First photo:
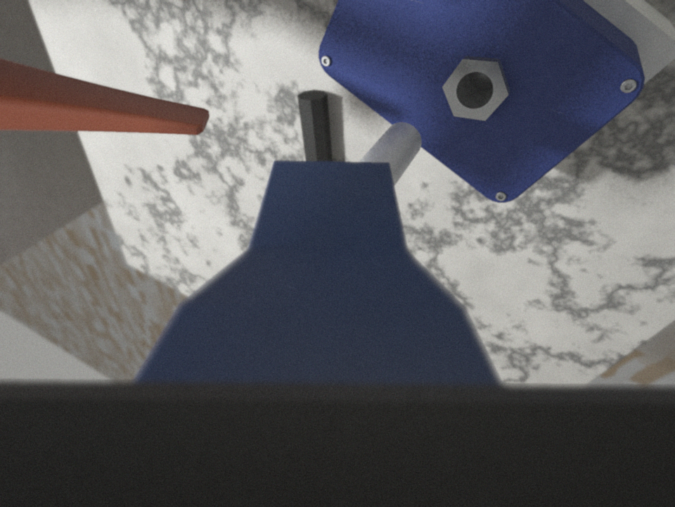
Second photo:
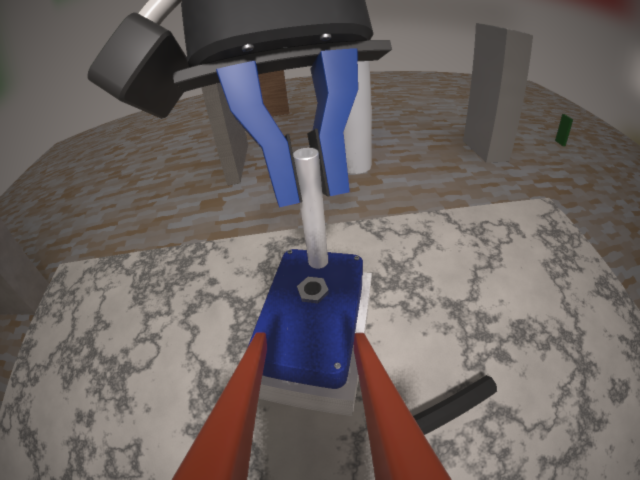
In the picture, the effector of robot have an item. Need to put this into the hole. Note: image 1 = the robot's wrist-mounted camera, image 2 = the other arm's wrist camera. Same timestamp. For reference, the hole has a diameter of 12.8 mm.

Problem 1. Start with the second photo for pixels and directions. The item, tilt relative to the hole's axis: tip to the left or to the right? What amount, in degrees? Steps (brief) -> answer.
Tip at (318, 261)
50 mm back along its center line: (310, 190)
If it were straight, that would be at (310, 190)
The difference has a component of 0.0 px to the left
At about 2.05 px/mm, that's 0.0 / 2.05 = 0.0 mm
Its back end leans asin(0.0 / 50) = 0° that way
Answer: 0 degrees

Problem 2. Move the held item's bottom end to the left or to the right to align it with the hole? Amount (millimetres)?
Left, 6.2 mm

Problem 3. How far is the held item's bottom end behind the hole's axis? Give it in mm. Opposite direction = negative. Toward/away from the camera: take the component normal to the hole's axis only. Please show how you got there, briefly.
The second photo: tip at (318, 261), hole at (312, 288)
The first photo: tip at (403, 140), hole at (474, 90)
Let g be the gap along the axis, d the offset away from the second photo's camera, and s the offset to the right in the second photo
s ≈ 6.2 mm
In the second photo it looks 15.3 mm out along the axis: 0.62 g + 0.78 d - 0.02 s = 15.3
In the first photo it looks -10.4 mm across the axis (right is positive): 0.98 d + 0.19 s = -10.4
Solving: g = 39.7 mm, d = -11.8 mm
Answer: -11.8
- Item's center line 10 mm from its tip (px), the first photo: (391, 155)
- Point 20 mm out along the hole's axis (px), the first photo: (461, 111)
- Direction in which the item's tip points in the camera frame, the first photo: [0.44, -0.61, 0.66]
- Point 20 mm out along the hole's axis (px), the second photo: (309, 269)
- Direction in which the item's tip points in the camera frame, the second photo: [0.08, 0.73, 0.68]
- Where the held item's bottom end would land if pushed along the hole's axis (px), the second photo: (323, 300)
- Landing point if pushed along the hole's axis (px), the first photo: (437, 96)
